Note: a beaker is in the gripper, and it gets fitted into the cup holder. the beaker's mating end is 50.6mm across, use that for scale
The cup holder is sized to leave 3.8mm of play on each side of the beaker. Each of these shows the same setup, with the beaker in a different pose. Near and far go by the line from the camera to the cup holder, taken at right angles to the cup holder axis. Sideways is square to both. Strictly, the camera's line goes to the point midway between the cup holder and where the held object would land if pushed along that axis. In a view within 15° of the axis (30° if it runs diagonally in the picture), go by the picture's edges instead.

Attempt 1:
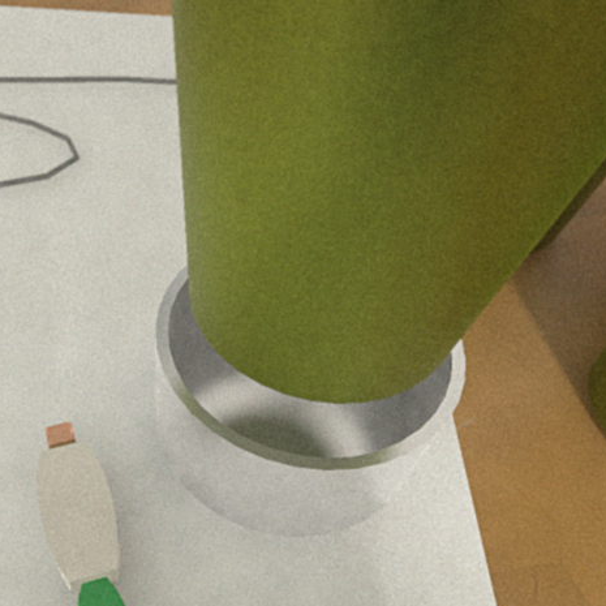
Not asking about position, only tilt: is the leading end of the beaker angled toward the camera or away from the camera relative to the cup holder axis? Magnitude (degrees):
0°
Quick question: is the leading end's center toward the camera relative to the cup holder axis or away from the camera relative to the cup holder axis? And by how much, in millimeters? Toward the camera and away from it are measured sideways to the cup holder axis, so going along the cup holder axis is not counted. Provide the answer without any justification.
0.0 mm
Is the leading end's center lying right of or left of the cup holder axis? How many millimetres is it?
0.0 mm
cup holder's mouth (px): [309, 333]

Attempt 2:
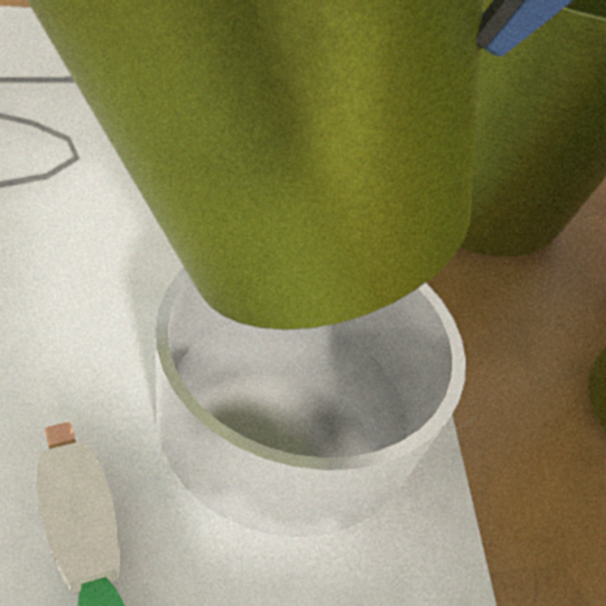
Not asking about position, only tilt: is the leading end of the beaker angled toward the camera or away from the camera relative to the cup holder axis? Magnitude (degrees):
0°
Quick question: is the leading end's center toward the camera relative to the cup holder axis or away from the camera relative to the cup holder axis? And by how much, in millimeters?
away, 6.4 mm
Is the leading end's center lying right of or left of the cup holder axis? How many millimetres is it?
left, 3.1 mm
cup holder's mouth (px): [309, 333]

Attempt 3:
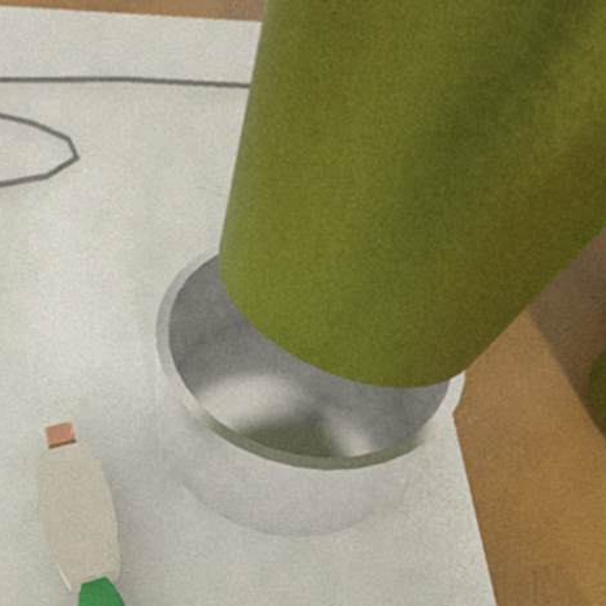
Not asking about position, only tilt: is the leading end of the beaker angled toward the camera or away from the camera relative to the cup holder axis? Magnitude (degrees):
toward, 9°
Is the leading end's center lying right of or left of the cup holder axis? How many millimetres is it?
right, 4.6 mm
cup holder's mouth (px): [309, 333]

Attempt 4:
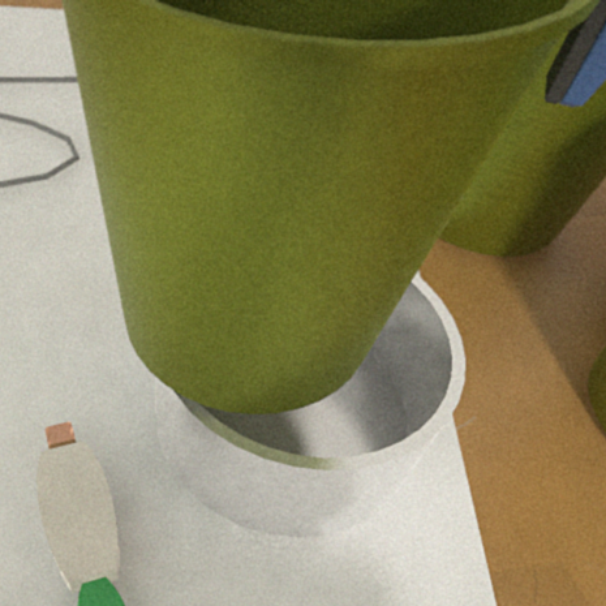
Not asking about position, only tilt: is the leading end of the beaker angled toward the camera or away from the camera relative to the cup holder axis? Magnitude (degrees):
0°
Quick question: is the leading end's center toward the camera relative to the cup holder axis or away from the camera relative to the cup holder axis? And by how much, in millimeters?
away, 0.4 mm
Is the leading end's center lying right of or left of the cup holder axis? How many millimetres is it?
left, 13.4 mm
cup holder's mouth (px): [309, 333]
